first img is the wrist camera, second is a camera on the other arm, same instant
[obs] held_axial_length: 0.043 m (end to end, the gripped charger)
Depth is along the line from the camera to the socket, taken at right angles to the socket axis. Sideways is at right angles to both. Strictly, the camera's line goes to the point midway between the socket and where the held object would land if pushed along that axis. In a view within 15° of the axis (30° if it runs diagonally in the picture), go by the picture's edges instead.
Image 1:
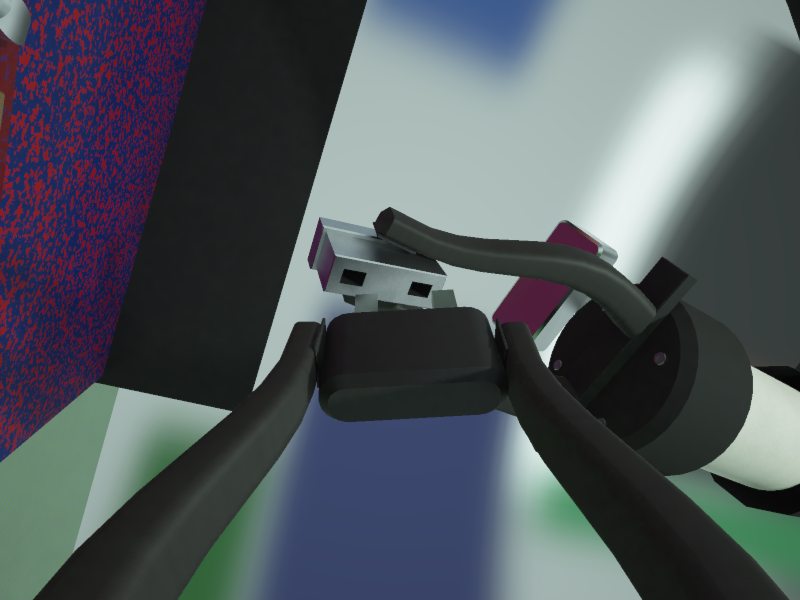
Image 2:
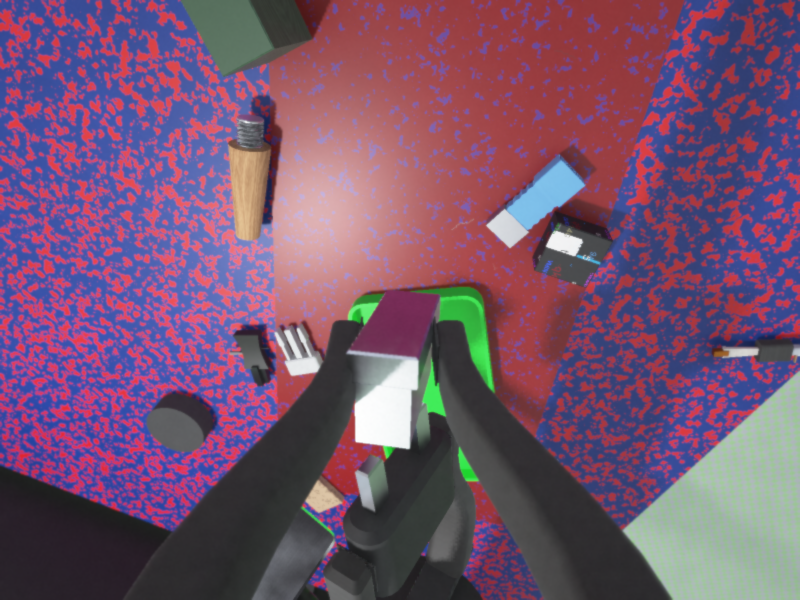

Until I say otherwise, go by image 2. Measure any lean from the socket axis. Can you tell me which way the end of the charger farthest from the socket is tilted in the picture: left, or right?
Right

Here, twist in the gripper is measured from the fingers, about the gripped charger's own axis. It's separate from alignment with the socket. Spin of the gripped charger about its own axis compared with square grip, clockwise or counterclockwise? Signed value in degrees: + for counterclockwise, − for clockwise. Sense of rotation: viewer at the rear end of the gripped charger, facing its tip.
1

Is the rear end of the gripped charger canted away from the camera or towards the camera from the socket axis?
Away

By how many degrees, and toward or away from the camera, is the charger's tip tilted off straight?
11 degrees, toward the camera.

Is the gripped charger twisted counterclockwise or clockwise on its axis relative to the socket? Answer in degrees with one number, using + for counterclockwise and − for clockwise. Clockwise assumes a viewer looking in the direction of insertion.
22

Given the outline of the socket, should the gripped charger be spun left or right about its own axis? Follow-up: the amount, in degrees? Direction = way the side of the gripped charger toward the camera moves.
Right, 22 degrees
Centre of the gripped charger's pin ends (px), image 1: (404, 296)
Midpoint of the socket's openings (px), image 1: (387, 284)
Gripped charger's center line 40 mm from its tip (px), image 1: (413, 392)
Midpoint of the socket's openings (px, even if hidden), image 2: (398, 403)
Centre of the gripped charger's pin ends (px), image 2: (393, 434)
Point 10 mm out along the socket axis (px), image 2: (397, 435)
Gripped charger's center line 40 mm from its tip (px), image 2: (408, 528)
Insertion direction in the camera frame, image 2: [0.02, -0.93, -0.35]
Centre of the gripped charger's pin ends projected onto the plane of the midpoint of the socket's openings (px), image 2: (393, 409)
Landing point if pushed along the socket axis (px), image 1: (397, 284)

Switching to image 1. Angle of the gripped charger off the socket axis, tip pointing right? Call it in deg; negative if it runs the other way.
12

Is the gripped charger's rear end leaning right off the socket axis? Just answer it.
No
